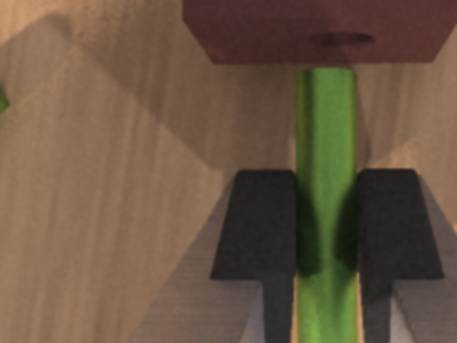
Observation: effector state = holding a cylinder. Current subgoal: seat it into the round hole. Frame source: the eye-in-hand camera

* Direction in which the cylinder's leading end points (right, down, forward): [-0.01, -1.00, 0.02]
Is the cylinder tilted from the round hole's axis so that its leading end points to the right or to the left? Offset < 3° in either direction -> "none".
none
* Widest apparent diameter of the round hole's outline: 64 px
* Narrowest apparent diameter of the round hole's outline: 15 px
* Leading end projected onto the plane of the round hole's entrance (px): [325, 43]
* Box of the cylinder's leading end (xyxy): [295, 68, 356, 80]
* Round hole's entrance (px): [340, 40]
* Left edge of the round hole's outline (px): [308, 40]
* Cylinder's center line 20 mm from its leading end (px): [326, 196]
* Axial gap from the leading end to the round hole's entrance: 5.2 mm
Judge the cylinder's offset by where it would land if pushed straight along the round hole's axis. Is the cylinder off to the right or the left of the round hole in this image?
The left
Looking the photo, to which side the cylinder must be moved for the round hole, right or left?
Right
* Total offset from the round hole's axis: 2.9 mm
